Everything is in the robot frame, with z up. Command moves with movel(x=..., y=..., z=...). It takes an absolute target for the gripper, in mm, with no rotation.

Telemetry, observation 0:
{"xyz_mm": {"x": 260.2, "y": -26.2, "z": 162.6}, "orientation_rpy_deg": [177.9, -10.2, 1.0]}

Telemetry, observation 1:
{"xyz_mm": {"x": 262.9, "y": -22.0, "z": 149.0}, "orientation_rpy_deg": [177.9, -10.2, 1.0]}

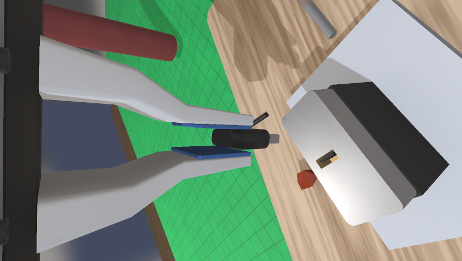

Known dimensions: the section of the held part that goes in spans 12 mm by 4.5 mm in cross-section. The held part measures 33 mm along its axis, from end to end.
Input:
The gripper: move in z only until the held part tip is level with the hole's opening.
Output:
movel(x=262.9, y=-22.0, z=128.3)

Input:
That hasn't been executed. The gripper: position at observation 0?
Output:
{"x": 260.2, "y": -26.2, "z": 162.6}

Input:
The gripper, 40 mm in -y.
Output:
movel(x=262.9, y=-62.0, z=149.0)
